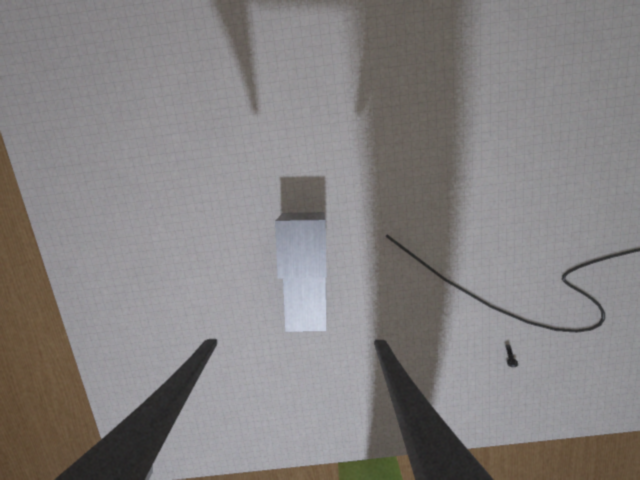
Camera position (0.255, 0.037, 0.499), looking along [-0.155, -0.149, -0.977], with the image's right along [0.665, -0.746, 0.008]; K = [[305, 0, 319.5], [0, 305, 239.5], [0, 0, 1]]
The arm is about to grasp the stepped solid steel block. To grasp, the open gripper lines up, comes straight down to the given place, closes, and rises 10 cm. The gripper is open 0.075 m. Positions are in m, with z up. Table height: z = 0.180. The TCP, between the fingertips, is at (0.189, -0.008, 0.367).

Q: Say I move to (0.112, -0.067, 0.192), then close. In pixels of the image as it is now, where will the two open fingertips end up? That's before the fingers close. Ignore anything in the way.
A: (267, 336) and (335, 336)

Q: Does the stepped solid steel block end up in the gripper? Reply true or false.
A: false

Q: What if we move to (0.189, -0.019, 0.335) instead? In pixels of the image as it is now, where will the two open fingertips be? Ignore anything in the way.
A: (249, 323) and (377, 324)

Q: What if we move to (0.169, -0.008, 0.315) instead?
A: (224, 319) and (339, 319)
